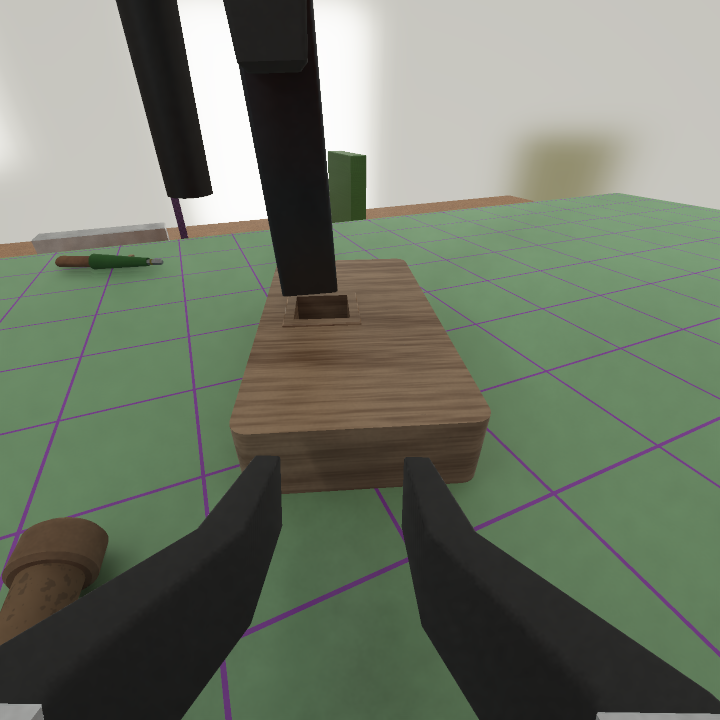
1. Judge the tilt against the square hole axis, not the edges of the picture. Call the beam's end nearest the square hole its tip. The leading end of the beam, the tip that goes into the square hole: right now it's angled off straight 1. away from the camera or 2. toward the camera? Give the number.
1

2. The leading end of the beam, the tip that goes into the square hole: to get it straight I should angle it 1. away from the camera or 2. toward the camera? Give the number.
2

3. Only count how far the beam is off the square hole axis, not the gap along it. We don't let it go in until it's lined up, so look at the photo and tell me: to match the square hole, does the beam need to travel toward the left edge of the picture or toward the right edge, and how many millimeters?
Toward the right edge, 3.8 mm

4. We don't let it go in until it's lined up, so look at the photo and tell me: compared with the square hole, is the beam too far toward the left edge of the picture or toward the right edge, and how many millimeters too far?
Toward the left edge, 3.8 mm

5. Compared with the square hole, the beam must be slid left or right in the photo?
Right

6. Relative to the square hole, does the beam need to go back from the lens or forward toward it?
Forward toward the lens, 3.3 mm.

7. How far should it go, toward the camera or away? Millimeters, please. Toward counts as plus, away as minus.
+3.3 mm

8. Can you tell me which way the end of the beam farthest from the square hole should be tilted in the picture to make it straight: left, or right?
Right

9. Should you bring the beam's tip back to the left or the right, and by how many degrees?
The left, 3°
